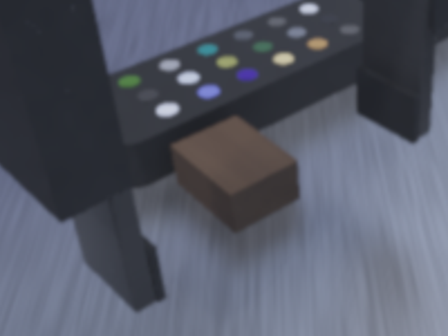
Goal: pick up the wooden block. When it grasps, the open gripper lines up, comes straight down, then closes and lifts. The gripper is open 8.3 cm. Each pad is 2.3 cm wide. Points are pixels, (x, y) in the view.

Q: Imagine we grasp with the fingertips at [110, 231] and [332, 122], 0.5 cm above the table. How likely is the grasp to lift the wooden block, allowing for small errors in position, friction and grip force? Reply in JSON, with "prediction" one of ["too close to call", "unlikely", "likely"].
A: {"prediction": "likely"}
